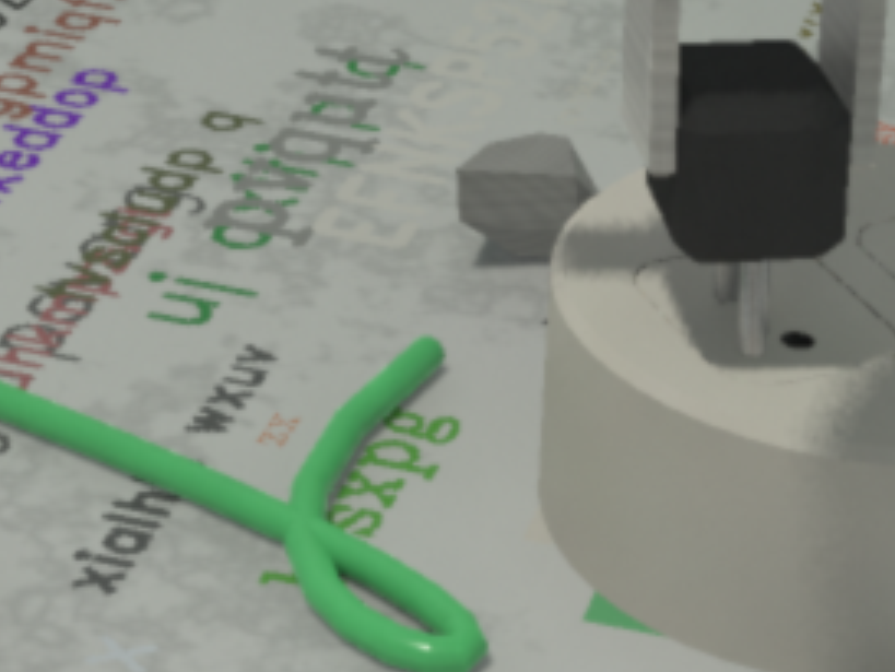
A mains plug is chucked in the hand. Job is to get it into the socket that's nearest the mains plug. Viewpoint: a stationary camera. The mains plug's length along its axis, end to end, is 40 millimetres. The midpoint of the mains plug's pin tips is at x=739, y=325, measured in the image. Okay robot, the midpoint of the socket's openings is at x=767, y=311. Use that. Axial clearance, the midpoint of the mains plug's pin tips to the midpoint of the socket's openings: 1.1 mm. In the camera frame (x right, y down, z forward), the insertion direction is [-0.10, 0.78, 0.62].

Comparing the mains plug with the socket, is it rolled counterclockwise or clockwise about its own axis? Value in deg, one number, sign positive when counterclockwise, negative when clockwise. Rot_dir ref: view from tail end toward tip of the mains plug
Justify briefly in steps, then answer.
Across its tip, its midline runs from x=726, y=326 to x=753, y=324
Matched to the socket, that would run from x=727, y=327 to x=751, y=322
So it's rolled about 17° clockwise
Answer: -17

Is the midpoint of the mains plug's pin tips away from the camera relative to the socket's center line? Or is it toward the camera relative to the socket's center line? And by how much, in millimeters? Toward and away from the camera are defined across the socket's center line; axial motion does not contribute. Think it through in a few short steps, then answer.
Tip at x=739, y=325, socket at x=767, y=311
Gap along the axis ≈ 1.1 mm
Pushed straight in, it lands at x=738, y=331
Its miss has a component of 23.4 px toward the camera
Scale that way ≈ 3.2 px/mm
Offset = 23.4 / 3.2 = 7.3 mm
Answer: Toward, 7.3 mm

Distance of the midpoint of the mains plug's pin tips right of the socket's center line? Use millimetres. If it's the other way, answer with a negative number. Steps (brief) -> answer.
Tip at x=739, y=325, socket at x=767, y=311
Gap along the axis ≈ 1.1 mm
Pushed straight in, it lands at x=738, y=331
Its miss has a component of 26.0 px left
Scale that way ≈ 6.53 px/mm
Offset = 26.0 / 6.53 = 4.0 mm
Answer: -4.0

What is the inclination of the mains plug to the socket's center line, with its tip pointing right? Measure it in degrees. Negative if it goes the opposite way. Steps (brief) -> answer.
Tip at x=739, y=325
30 mm back along its center line: x=746, y=135
If it were straight, that would be at x=759, y=142
The difference has a component of 13.6 px left
At about 6.89 px/mm, that's 13.6 / 6.89 = 2.0 mm
Its tail end leans asin(2.0 / 30) = 4° that way, so its tip points right
Answer: 4

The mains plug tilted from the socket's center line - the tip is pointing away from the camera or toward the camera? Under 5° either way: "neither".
neither

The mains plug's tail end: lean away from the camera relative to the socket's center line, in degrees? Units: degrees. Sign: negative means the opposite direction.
4

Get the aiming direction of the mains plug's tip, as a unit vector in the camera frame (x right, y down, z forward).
[-0.03, 0.82, 0.57]

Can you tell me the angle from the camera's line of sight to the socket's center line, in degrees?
61°

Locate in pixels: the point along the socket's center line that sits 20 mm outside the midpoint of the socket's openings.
x=780, y=192

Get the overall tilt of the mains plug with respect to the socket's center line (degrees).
5°
